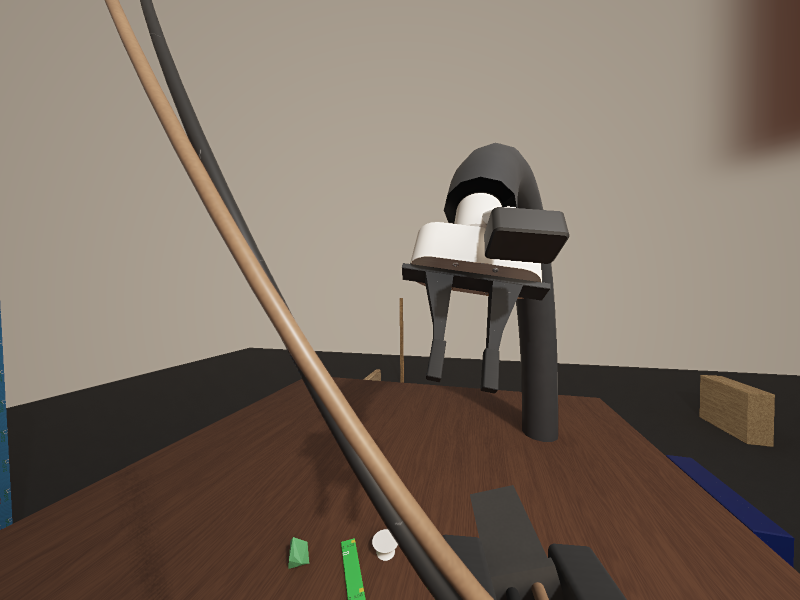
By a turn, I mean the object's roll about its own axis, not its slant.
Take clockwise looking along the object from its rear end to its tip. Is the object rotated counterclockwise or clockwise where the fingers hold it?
Counterclockwise

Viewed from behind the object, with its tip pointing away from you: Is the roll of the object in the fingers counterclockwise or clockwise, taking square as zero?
Counterclockwise

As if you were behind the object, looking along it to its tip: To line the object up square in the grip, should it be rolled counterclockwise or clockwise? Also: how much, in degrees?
Clockwise, 17.2 degrees
